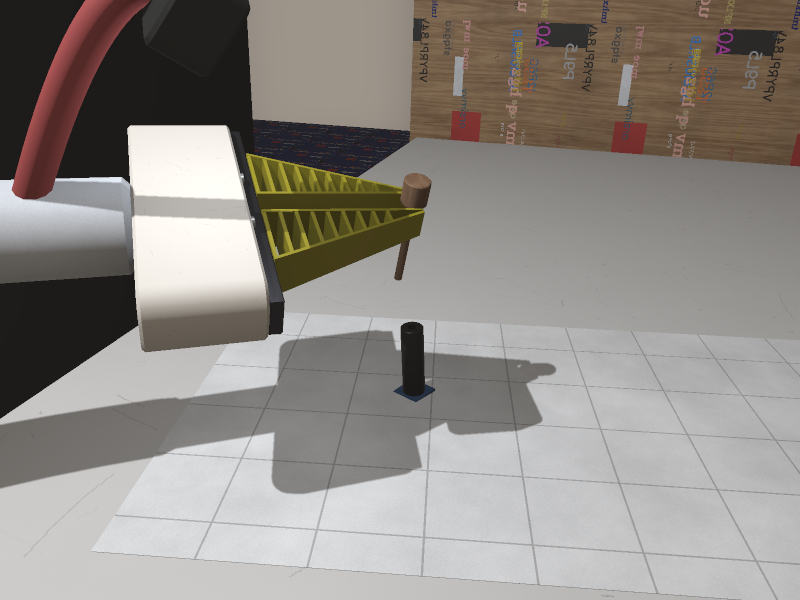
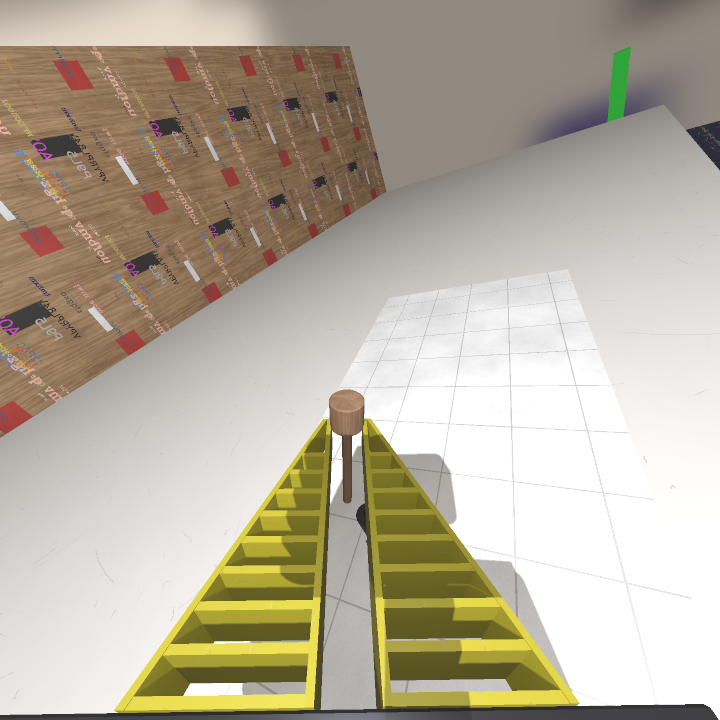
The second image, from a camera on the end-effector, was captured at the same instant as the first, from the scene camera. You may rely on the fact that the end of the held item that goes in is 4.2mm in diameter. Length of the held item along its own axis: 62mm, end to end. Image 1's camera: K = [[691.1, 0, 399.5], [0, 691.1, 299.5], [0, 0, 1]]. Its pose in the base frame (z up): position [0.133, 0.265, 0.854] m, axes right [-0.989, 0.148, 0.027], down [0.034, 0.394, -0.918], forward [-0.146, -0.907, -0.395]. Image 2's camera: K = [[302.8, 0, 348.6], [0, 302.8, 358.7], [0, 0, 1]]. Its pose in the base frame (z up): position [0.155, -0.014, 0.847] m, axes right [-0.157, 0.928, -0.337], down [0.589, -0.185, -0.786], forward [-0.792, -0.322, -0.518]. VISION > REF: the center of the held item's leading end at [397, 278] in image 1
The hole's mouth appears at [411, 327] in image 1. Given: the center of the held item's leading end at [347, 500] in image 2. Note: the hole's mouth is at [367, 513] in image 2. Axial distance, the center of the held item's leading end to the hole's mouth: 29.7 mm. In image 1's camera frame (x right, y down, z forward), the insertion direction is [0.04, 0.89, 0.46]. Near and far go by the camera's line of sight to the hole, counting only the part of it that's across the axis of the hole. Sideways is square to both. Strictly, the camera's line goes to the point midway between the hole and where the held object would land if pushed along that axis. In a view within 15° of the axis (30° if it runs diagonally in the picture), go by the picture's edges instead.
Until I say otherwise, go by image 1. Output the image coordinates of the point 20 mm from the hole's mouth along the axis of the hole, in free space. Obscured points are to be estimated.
[410, 294]
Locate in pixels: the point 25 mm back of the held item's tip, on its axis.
[405, 241]
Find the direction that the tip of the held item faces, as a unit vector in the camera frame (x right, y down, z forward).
[-0.16, 0.74, 0.66]
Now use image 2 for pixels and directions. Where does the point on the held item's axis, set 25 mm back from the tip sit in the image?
[347, 465]
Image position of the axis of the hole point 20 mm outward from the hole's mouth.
[357, 496]
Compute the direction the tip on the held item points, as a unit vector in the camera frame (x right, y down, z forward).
[0.00, 0.85, 0.53]
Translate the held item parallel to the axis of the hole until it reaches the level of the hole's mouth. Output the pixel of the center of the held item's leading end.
[363, 526]
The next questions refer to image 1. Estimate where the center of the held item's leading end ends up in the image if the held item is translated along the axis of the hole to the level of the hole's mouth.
[399, 327]
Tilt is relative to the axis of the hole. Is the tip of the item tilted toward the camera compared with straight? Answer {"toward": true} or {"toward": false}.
{"toward": false}
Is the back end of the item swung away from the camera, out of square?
No
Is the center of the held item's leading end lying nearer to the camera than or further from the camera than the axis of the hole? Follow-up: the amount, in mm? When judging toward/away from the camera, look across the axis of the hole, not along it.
further, 0.5 mm
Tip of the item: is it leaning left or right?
Left.
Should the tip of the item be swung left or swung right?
It should be swung right.
